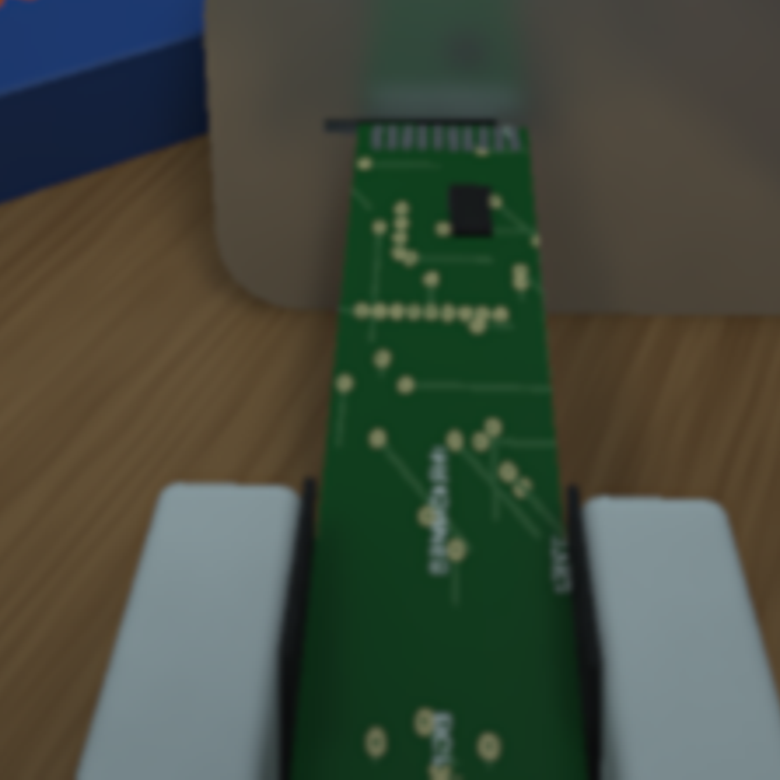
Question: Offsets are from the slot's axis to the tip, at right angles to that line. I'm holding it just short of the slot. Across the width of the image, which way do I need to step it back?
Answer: To the left.
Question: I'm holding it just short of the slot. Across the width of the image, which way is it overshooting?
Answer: To the right.
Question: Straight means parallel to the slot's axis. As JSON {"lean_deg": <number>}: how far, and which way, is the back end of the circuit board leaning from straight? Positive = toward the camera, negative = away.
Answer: {"lean_deg": -5}
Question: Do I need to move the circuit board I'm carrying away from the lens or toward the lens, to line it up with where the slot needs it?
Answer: I need to move it away from the lens.
